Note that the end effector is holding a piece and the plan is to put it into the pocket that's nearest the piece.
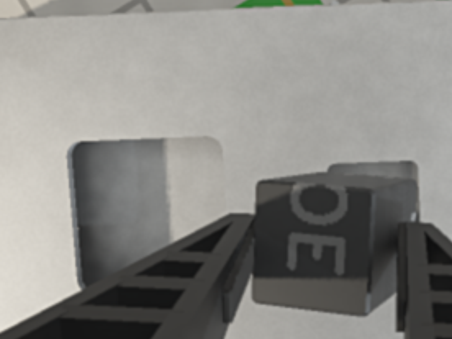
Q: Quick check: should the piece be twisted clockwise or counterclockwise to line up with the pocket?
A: counterclockwise
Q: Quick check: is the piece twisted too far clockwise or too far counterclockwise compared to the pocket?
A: clockwise
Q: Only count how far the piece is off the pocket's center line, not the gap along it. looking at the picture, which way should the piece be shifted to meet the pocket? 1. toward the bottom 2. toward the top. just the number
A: 1
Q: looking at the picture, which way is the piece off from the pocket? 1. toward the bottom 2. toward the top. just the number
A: 2
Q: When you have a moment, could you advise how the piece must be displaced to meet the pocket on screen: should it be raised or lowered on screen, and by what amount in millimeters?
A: Lowered, 2 mm
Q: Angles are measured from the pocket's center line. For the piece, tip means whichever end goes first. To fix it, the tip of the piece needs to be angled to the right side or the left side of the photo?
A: It needs to be angled to the left side.
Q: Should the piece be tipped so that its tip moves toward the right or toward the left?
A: Its tip should move toward the left.
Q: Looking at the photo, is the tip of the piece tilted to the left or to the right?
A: To the right.
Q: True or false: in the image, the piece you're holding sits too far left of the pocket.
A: True
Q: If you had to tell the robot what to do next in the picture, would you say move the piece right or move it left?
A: I'd say move it right.
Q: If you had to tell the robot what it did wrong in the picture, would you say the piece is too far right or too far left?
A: I'd say it's too far left.
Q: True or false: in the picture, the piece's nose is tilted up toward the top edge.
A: False
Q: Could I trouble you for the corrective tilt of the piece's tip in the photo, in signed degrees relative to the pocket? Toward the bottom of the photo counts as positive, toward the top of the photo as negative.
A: -3°
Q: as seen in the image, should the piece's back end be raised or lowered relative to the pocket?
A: it should be lowered.
